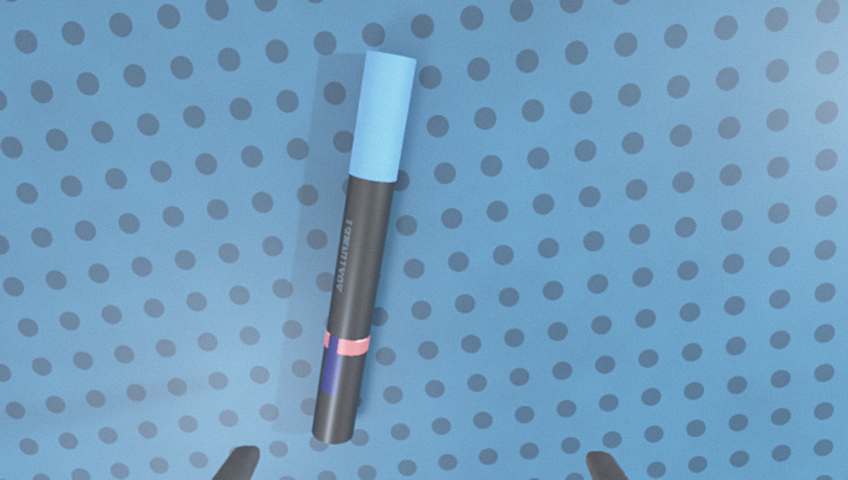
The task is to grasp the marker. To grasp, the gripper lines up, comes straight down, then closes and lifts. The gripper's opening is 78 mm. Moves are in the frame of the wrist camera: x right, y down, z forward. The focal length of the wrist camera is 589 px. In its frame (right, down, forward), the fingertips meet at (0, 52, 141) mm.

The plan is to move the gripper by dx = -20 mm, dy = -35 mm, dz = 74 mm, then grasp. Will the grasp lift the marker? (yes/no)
yes

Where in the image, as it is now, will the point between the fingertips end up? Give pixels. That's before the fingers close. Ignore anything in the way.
(368, 285)

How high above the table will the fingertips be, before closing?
4 mm
